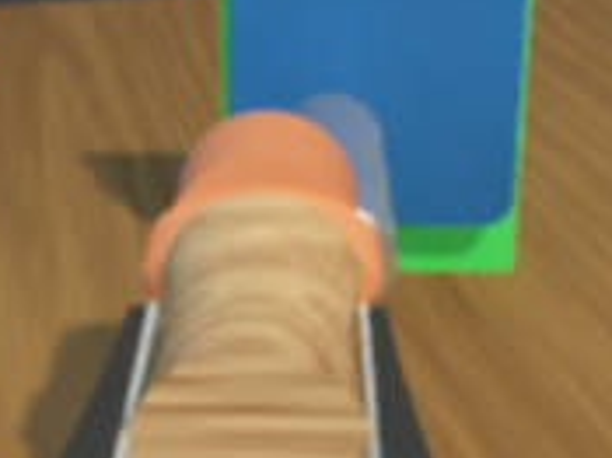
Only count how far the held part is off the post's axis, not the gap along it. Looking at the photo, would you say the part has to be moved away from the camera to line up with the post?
Yes

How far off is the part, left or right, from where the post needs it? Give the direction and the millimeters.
11.4 mm left

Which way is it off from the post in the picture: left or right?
Left
